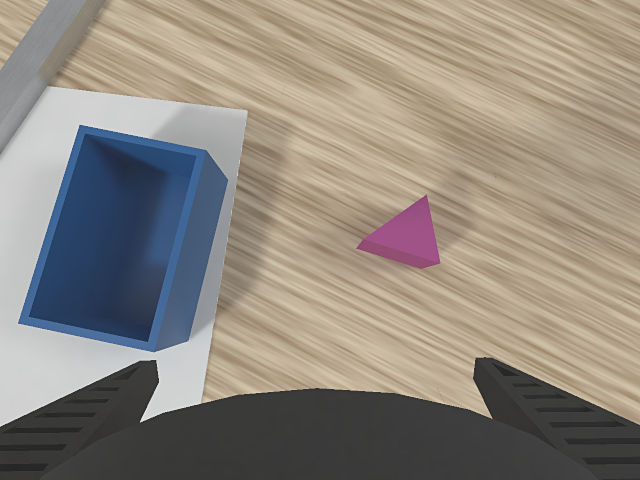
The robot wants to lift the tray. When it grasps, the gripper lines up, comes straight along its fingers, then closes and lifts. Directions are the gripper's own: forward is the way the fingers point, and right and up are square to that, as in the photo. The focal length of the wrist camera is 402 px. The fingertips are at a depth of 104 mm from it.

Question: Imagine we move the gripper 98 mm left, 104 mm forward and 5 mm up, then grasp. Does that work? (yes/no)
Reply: yes
